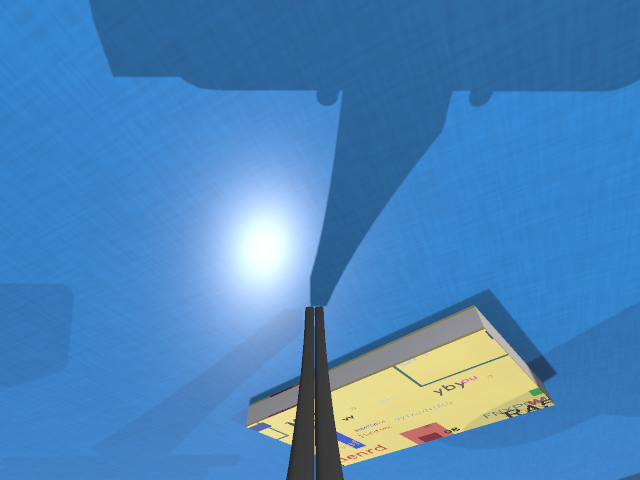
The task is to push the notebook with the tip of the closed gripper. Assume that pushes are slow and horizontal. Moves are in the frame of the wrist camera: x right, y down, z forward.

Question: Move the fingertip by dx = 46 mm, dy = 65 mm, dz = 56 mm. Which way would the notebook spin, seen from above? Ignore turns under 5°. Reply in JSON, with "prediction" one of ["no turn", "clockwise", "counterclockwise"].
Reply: {"prediction": "no turn"}
